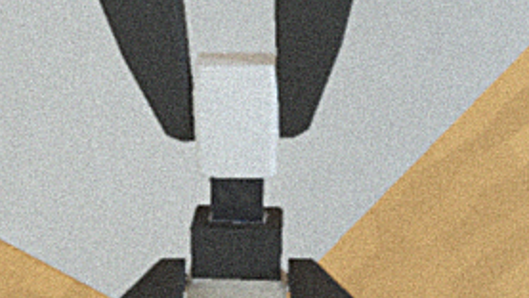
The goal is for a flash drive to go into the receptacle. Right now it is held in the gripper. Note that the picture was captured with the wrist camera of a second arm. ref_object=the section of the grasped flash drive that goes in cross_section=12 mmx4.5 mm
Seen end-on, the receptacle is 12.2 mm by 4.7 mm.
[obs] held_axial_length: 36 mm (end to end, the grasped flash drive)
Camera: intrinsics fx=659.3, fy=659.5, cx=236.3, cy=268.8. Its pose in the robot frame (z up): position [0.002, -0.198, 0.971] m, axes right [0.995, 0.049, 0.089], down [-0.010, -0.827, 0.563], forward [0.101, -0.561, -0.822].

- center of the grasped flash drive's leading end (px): [237, 215]
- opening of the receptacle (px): [237, 216]
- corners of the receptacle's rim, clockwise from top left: [212, 211], [264, 213], [263, 222], [210, 220]
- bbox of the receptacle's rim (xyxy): [210, 211, 264, 222]
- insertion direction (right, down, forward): [0.00, 0.87, 0.50]
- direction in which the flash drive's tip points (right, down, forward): [0.01, 0.83, 0.56]

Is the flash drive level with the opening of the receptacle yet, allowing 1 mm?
yes
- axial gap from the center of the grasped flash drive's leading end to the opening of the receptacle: 0.3 mm
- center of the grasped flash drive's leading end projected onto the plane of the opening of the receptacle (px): [237, 216]
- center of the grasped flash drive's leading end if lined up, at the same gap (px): [237, 215]

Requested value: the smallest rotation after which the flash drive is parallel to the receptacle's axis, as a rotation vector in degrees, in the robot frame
[-4, 0, -1]

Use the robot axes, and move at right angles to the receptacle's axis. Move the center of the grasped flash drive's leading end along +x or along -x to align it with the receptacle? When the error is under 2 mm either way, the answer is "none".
none

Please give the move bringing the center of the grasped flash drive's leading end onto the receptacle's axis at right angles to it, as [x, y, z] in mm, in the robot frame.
[0.0, 0.0, 0.0]

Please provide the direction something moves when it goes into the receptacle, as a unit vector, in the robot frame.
[0.04, -1.00, 0.08]

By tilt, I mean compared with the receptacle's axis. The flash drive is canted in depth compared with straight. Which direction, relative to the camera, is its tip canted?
Away from the camera

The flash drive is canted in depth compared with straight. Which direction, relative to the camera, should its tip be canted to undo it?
Toward the camera
